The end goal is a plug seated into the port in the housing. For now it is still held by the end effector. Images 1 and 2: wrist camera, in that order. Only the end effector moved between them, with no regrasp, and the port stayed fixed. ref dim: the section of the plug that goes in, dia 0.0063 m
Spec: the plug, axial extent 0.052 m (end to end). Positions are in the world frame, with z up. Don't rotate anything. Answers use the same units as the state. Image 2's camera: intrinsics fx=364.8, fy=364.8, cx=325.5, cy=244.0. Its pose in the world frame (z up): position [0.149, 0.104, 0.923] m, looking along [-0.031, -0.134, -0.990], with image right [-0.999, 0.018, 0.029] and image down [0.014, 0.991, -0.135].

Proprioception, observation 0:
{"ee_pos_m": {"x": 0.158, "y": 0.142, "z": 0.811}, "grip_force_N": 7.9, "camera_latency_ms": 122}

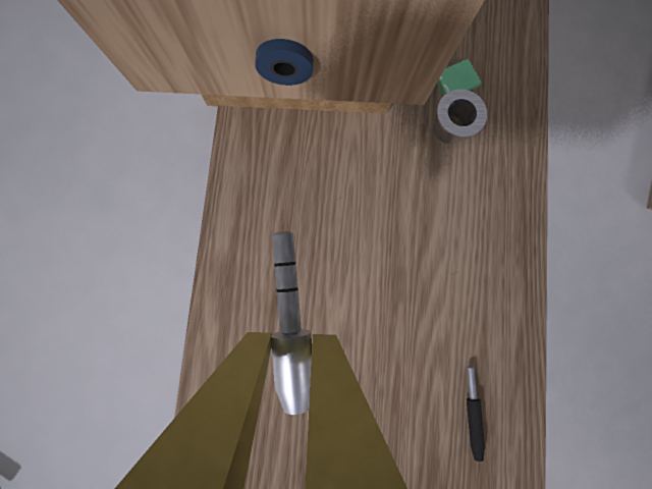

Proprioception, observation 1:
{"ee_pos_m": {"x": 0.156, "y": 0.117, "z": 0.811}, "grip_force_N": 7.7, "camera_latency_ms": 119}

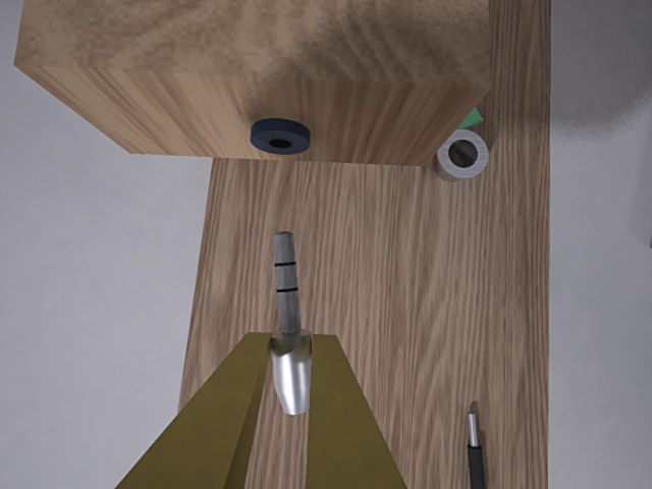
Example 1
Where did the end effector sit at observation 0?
{"x": 0.158, "y": 0.142, "z": 0.811}

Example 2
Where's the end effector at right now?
{"x": 0.156, "y": 0.117, "z": 0.811}

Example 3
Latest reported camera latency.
119 ms
